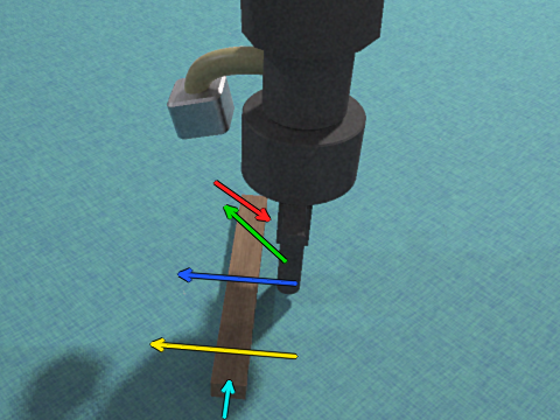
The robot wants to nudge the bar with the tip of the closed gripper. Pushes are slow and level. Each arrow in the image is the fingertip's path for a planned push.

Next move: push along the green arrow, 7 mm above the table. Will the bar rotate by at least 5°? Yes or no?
Yes
